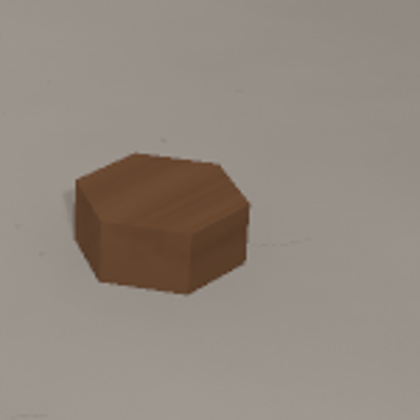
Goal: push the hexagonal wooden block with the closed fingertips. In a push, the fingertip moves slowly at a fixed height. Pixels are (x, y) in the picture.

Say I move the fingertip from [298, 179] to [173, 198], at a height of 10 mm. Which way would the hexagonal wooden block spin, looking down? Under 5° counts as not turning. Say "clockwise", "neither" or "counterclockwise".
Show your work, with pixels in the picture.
In the picture, it goes mostly left.
The center of mass is at [160, 221]. Projected to the push's height, it's at [160, 212].
The push's line passes above the center of mass.
Pushing left, above the center of mass, turns it counterclockwise.
Answer: counterclockwise
